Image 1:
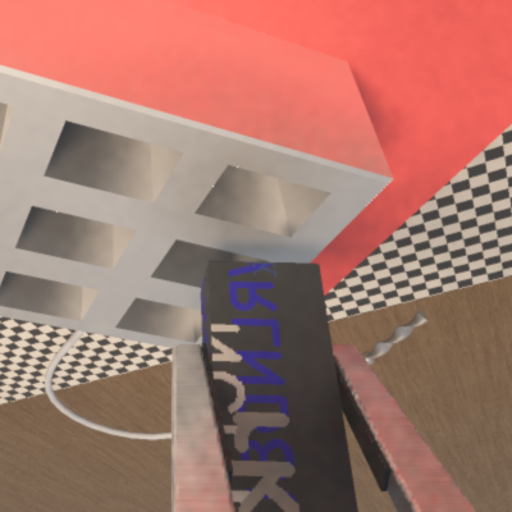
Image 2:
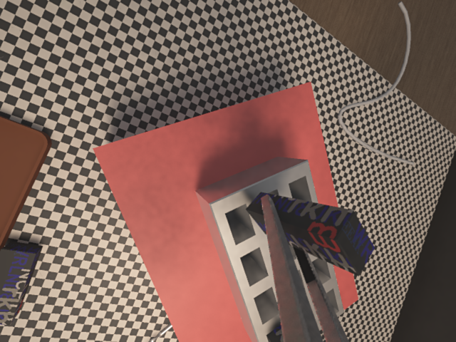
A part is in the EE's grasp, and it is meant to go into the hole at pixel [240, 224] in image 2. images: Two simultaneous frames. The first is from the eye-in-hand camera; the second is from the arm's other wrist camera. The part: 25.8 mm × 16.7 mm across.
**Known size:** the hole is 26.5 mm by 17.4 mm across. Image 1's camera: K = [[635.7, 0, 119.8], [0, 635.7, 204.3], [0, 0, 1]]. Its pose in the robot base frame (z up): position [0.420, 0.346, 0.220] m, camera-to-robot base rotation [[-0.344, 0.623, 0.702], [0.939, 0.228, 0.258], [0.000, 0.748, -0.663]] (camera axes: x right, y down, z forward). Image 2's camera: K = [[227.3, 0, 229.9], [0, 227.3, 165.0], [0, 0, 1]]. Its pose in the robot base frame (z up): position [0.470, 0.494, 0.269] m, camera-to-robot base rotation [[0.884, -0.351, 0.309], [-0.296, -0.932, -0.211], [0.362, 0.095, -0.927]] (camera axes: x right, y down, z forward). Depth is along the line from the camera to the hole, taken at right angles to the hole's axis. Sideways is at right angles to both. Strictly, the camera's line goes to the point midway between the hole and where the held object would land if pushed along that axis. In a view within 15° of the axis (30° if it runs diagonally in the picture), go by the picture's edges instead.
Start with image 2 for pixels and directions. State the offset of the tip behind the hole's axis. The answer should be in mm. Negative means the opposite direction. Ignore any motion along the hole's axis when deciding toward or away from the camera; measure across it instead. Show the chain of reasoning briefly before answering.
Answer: Image 2: tip at (262, 213), hole at (240, 224)
Image 1: tip at (256, 276), hole at (261, 203)
Let g be the gap along the axis, d the offset away from image 2's camera, and s the offset downward in image 2
s ≈ -15.6 mm
In image 2 it looks 7.0 mm out along the axis: 0.52 g + 0.85 d + 0.08 s = 7.0
In image 1 it looks 17.3 mm out along the axis: 0.76 g - 0.03 d - 0.65 s = 17.3
Solving: g = 9.6 mm, d = 3.8 mm
Final answer: +3.8
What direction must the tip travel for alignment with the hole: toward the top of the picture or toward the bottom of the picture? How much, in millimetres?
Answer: 15.6 mm down
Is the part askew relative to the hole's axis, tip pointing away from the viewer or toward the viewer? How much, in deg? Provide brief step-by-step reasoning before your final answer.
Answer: Tip at (262, 213)
50 mm back along its center line: (321, 232)
If it were straight, that would be at (311, 241)
The difference has a component of 4.9 px away from the viewer
At about 1.5 px/mm, that's 4.9 / 1.5 = 3.3 mm
Its rear end leans asin(3.3 / 50) = 4° that way, so its tip points toward the viewer
Final answer: 4 degrees toward
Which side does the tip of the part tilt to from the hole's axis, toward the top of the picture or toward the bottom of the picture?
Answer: down
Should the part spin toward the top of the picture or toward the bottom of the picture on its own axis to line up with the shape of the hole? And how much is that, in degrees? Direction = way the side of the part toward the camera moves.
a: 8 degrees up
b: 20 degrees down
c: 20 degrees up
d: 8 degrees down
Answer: c
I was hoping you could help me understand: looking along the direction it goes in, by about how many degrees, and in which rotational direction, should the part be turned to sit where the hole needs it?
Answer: 20° clockwise
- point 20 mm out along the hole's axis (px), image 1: (275, 273)
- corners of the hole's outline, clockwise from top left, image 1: (228, 164), (331, 192), (290, 237), (194, 213)
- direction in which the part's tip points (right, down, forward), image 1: [0.03, -0.84, 0.54]
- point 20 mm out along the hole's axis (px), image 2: (253, 234)
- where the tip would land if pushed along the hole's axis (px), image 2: (256, 209)
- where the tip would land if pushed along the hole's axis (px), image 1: (251, 245)
